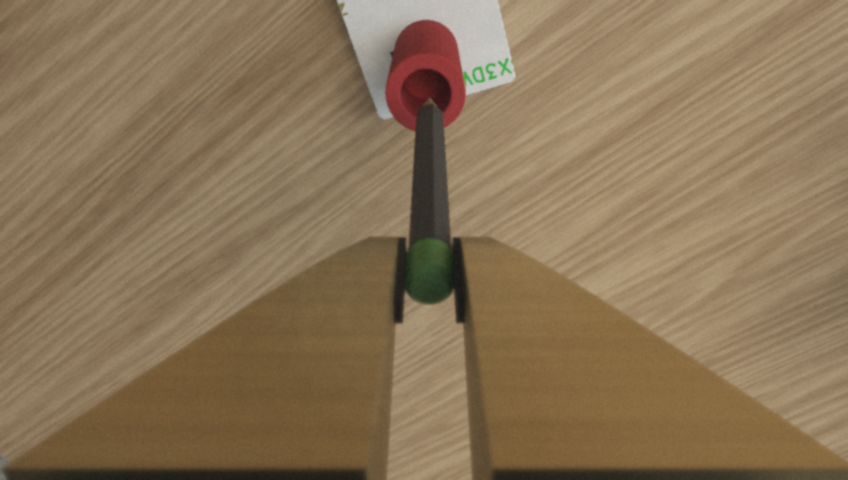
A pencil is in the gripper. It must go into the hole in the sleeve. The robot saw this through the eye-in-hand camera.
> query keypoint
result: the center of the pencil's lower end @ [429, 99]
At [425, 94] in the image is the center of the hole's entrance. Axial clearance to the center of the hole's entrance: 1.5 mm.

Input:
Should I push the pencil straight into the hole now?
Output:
Yes. It's lined up and straight, so guide it straight in.
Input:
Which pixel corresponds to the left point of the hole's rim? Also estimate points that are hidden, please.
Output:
[400, 94]
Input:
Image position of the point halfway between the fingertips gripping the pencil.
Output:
[429, 247]
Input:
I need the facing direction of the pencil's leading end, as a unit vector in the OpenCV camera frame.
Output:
[0.00, -0.50, 0.86]
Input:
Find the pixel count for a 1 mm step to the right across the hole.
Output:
3.2
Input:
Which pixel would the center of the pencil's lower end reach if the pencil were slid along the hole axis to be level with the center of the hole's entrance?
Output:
[429, 98]
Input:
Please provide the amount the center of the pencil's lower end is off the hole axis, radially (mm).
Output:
1.6
